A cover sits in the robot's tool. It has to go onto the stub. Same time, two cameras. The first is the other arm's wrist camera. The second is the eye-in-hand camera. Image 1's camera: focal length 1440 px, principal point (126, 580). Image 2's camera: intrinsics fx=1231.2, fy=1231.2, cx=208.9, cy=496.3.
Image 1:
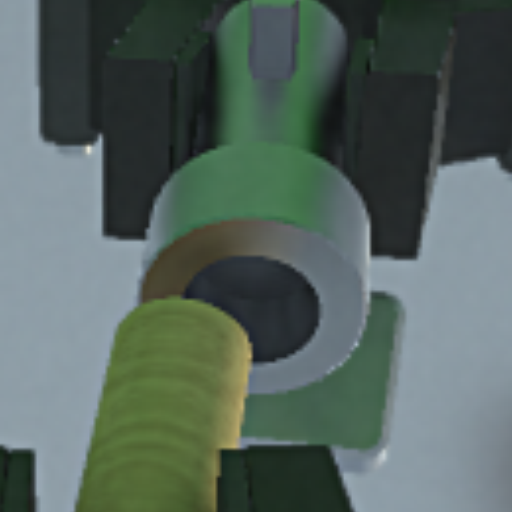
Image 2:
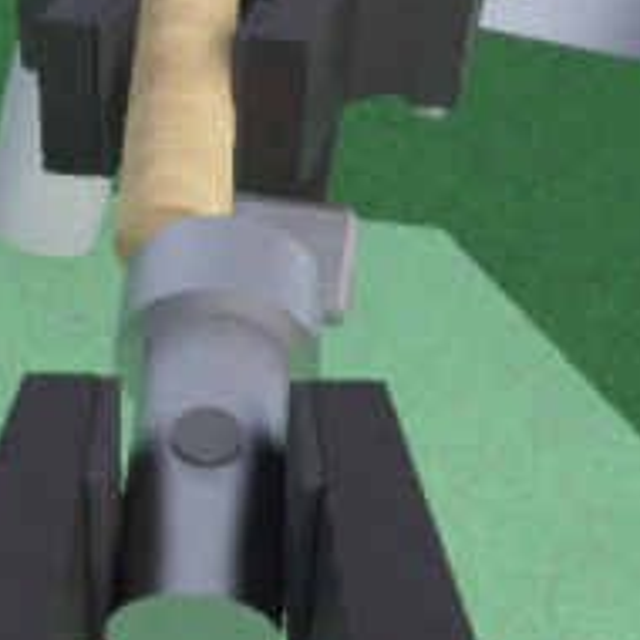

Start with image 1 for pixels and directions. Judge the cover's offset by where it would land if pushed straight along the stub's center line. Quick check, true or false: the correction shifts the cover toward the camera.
False
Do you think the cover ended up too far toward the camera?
Yes
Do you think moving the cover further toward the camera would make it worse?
Yes
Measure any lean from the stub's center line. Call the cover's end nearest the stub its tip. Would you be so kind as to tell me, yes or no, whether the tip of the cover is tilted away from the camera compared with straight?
No
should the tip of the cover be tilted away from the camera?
yes
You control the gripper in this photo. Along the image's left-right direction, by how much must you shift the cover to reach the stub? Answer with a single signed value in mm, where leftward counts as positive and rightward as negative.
+5.3 mm
